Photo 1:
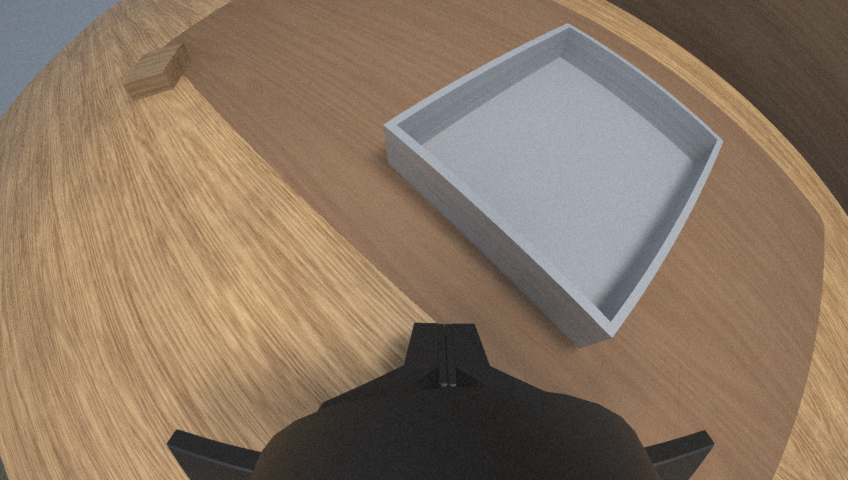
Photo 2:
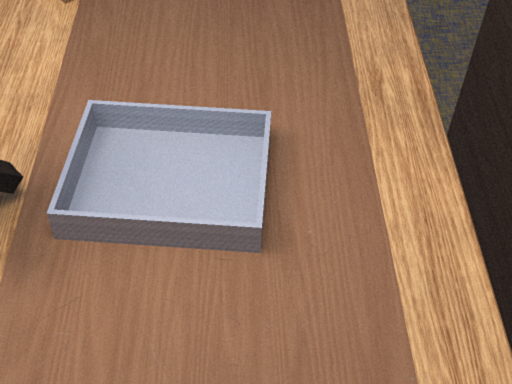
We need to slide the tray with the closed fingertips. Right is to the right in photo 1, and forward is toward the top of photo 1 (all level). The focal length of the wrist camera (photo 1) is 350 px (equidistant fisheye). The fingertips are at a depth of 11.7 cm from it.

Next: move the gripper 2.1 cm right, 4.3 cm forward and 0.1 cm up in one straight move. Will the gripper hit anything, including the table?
Yes

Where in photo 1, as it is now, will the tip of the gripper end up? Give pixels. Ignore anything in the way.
[496, 227]

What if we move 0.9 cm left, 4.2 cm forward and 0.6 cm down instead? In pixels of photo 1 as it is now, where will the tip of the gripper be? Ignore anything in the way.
[418, 238]

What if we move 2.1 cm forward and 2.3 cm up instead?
[446, 260]
